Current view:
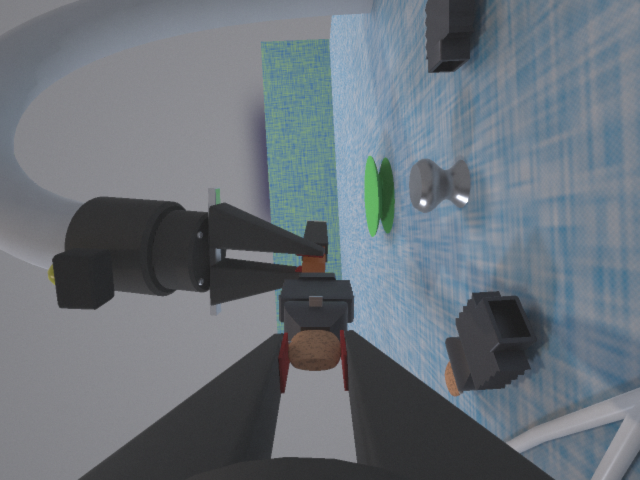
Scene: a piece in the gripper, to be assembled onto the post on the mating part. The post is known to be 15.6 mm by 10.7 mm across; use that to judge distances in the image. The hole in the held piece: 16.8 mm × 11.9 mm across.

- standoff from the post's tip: 29.4 mm
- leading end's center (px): (317, 285)
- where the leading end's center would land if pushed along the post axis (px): (317, 270)
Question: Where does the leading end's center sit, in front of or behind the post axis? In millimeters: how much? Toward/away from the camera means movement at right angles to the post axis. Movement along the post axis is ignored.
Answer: 0.0 mm
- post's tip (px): (313, 270)
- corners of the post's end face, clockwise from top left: (302, 262), (325, 263), (324, 278), (301, 277)
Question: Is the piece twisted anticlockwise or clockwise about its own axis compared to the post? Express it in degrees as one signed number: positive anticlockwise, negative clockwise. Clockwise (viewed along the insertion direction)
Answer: 3
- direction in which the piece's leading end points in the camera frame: [0.00, -0.17, 0.99]
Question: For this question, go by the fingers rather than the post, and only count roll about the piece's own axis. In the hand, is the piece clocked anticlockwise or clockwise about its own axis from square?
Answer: clockwise
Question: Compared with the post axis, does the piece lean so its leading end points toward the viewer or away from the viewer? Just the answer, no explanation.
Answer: away
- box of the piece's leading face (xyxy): [299, 272, 335, 298]
